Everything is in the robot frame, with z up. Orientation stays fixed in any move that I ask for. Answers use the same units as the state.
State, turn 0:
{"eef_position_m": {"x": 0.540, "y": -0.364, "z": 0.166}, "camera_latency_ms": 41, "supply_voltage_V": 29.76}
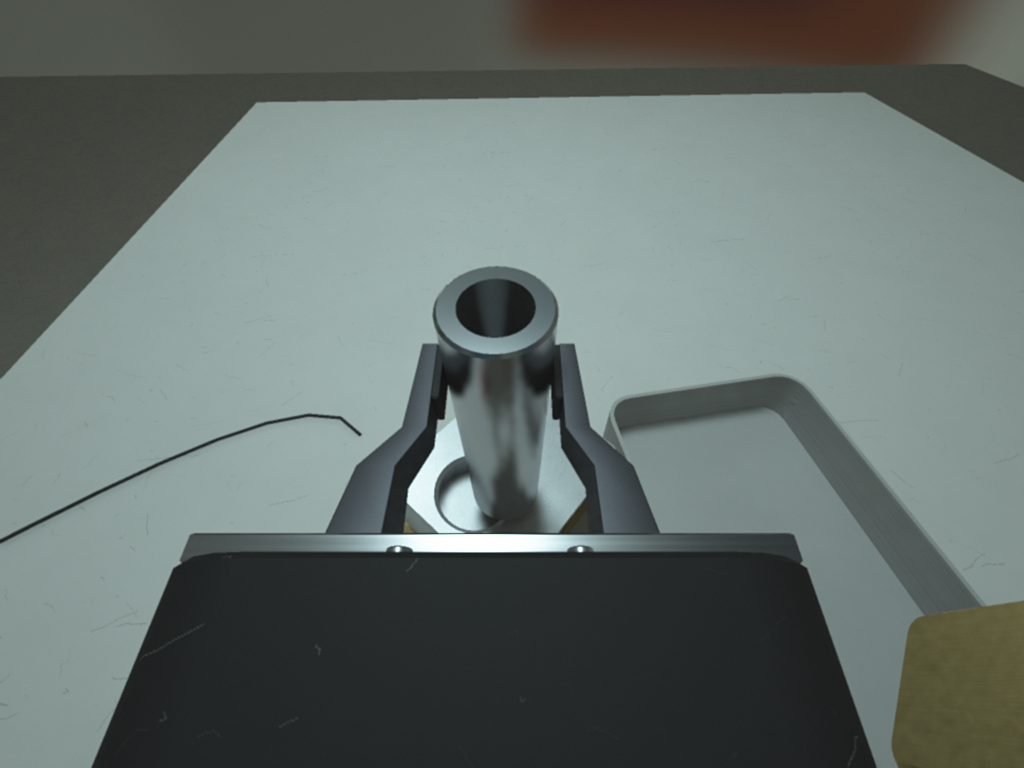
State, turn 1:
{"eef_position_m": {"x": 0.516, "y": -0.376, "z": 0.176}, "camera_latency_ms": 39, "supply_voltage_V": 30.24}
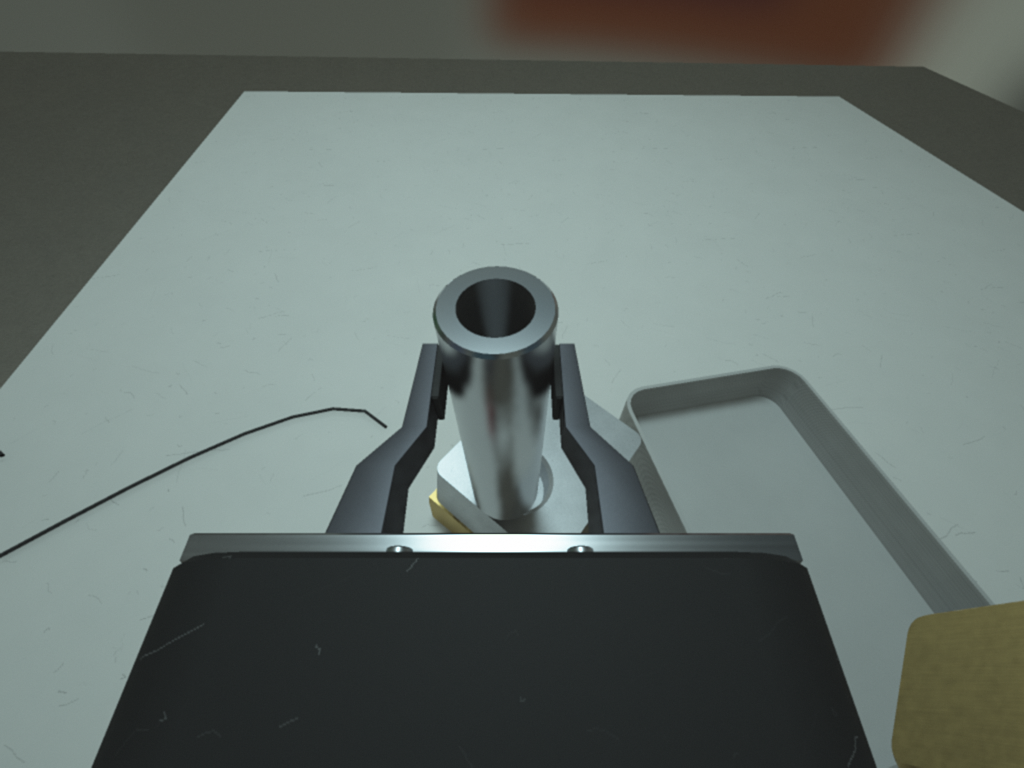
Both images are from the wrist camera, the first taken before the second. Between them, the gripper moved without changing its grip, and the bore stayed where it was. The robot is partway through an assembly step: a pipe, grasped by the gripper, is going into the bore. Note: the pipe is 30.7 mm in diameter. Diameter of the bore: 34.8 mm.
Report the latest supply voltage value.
30.24 V
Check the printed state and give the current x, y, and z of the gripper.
{"x": 0.516, "y": -0.376, "z": 0.176}
